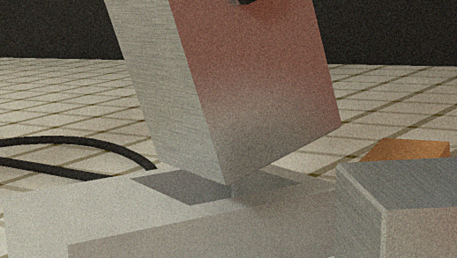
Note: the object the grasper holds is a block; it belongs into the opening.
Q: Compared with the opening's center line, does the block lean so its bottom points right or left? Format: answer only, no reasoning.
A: right

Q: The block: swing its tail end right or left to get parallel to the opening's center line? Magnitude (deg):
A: 15° right

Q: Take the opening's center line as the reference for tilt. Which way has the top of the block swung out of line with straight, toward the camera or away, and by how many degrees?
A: Toward the camera, 8°

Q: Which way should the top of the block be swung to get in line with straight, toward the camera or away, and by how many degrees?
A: Away from the camera, 8°

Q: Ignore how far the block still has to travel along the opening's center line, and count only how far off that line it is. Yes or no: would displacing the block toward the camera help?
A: No

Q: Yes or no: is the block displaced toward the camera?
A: Yes

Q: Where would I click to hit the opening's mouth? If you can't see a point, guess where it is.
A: (212, 180)

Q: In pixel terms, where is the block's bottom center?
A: (246, 146)

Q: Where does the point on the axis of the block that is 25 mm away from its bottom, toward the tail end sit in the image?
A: (227, 80)

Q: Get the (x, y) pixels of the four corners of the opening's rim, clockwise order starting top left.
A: (129, 178), (230, 160), (302, 183), (189, 205)

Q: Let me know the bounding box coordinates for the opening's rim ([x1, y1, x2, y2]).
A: [129, 160, 302, 205]

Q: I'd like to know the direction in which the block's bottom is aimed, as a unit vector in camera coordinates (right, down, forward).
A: [0.33, 0.87, 0.36]

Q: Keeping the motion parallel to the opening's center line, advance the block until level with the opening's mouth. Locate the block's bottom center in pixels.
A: (247, 194)

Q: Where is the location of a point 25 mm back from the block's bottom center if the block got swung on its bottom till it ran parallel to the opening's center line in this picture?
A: (245, 75)
